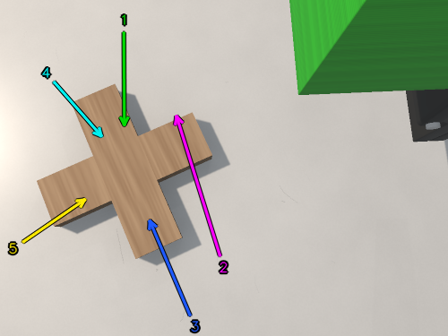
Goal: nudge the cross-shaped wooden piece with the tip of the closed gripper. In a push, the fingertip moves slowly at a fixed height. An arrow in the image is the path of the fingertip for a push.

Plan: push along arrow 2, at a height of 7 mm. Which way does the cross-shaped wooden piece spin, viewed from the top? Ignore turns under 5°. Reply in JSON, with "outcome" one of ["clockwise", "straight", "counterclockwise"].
{"outcome": "counterclockwise"}
